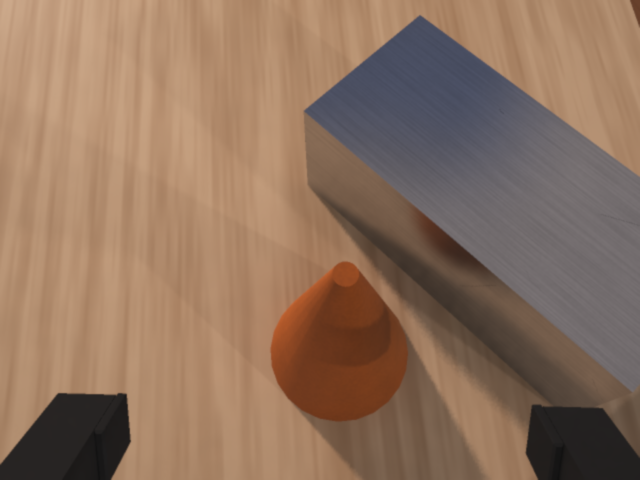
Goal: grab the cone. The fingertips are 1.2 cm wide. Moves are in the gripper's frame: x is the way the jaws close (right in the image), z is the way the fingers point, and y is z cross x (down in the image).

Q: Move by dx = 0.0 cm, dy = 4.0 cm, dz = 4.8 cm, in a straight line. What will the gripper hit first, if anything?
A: The table
